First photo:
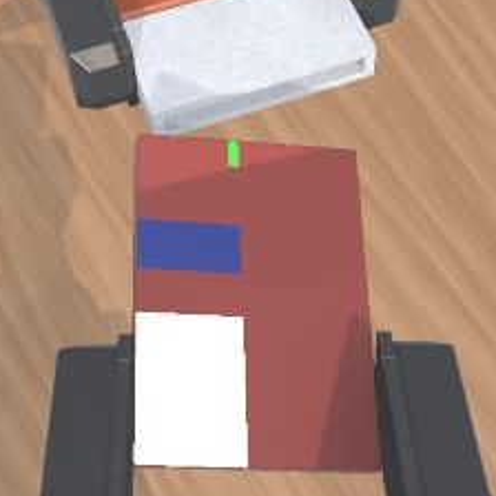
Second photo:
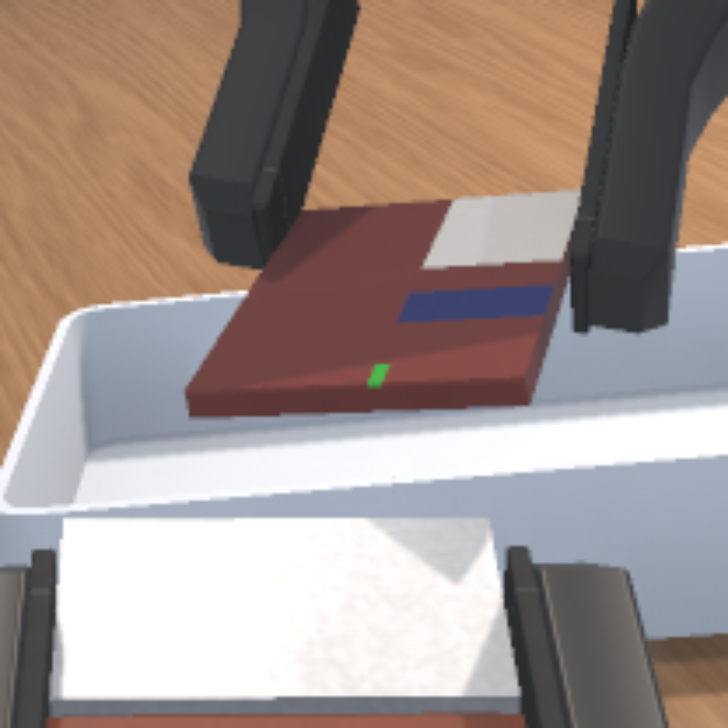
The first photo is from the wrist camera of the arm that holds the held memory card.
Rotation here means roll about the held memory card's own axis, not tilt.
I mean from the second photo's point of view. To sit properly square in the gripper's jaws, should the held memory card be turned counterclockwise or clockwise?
Clockwise
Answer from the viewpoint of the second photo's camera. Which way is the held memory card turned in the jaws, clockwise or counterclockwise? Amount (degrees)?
Counterclockwise, 14°
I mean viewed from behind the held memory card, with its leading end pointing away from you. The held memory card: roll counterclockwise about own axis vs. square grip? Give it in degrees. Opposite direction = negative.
-14
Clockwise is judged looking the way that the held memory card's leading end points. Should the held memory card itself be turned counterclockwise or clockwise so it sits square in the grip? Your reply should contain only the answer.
Counterclockwise
